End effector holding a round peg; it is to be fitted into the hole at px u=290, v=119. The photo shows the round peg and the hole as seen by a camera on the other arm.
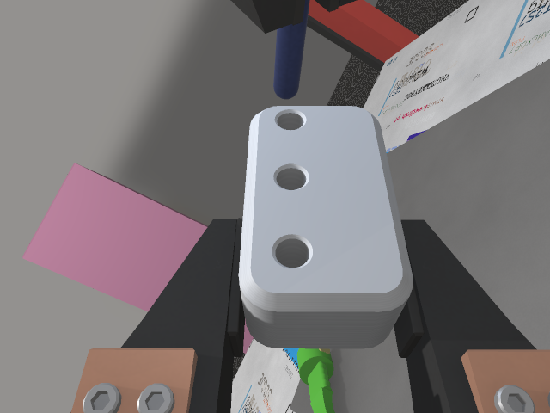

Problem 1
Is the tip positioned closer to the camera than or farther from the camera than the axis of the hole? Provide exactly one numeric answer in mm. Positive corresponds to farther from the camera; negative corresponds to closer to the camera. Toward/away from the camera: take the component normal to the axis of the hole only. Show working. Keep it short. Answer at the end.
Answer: Tip at (285, 95), hole at (290, 119)
Gap along the axis ≈ 11.7 mm
Pushed straight in, it lands at (284, 138)
Its miss has a component of 19.4 px closer to the camera
Scale that way ≈ 2.92 px/mm
Offset = 19.4 / 2.92 = 6.6 mm
Answer: -6.6
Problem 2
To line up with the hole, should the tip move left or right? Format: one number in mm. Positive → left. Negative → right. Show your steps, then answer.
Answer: Tip at (285, 95), hole at (290, 119)
Gap along the axis ≈ 11.7 mm
Pushed straight in, it lands at (284, 138)
Its miss has a component of 5.3 px left
Scale that way ≈ 4.35 px/mm
Offset = 5.3 / 4.35 = 1.2 mm
Answer: -1.2
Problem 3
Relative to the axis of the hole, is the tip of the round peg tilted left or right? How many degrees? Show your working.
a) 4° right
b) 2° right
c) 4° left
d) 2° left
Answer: Tip at (285, 95)
10 mm back along its center line: (289, 53)
If it were straight, that would be at (285, 50)
The difference has a component of 3.7 px right
At about 5.44 px/mm, that's 3.7 / 5.44 = 0.7 mm
Its back end leans asin(0.7 / 10) = 4° that way, so its tip points left
Answer: c
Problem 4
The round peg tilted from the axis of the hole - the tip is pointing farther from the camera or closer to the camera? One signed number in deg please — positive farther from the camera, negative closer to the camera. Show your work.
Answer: Tip at (285, 95)
10 mm back along its center line: (289, 53)
If it were straight, that would be at (285, 50)
The difference has a component of 2.6 px closer to the camera
At about 3.04 px/mm, that's 2.6 / 3.04 = 0.9 mm
Its back end leans asin(0.9 / 10) = 5° that way, so its tip points farther from the camera
Answer: 5
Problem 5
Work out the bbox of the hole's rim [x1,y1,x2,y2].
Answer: [277, 110, 303, 128]
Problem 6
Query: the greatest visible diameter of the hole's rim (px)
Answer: 26
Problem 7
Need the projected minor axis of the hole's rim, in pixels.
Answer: 17
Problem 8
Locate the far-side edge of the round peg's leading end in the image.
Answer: (285, 91)
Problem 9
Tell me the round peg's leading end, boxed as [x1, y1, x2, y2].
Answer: [279, 91, 290, 99]
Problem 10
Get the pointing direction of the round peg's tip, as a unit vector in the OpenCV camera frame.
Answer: [-0.06, 0.54, 0.84]
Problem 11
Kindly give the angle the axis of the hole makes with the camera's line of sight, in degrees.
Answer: 50
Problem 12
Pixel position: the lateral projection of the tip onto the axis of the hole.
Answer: (291, 76)
